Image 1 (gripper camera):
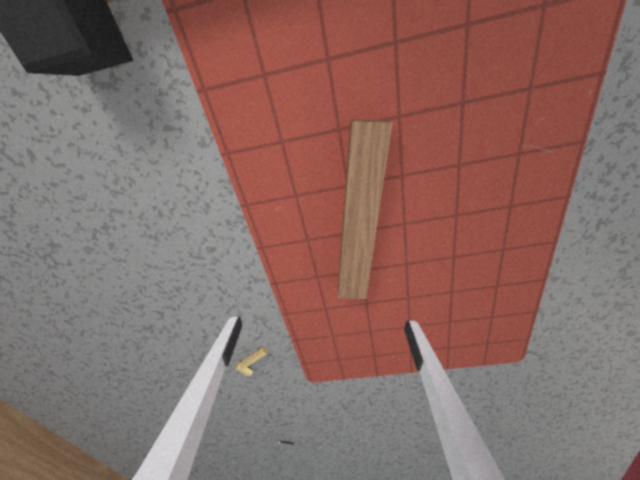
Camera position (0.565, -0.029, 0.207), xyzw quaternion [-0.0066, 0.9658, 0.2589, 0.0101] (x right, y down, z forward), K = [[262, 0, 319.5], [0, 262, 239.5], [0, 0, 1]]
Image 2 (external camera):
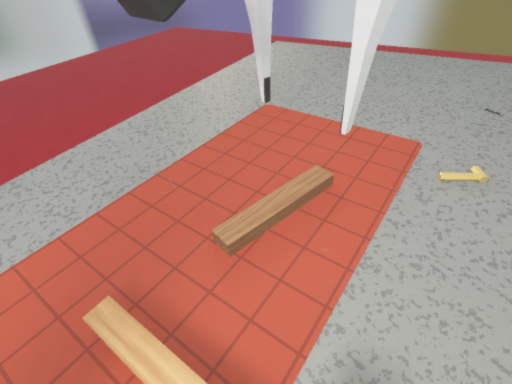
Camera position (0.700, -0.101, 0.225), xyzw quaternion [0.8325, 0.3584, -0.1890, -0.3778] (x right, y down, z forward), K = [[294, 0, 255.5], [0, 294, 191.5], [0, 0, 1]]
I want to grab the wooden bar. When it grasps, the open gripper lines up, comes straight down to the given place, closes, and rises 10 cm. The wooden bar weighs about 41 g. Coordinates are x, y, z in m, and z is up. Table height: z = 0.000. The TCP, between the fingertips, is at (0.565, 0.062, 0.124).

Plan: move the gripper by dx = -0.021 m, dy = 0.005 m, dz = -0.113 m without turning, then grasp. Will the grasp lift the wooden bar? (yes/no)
yes

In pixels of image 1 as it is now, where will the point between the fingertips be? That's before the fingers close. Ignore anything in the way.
(350, 221)

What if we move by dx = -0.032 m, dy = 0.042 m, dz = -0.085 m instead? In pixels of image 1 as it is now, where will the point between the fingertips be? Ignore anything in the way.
(363, 278)

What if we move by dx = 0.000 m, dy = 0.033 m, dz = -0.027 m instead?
(322, 327)

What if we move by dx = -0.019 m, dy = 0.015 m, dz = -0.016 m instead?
(358, 321)

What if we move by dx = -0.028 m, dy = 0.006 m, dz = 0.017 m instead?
(391, 367)

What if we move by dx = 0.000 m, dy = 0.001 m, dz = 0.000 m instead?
(322, 324)

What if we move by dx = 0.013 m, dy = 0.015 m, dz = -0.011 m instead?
(297, 326)

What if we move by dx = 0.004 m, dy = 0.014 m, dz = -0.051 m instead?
(316, 277)

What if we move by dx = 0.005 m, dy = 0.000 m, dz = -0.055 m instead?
(316, 255)
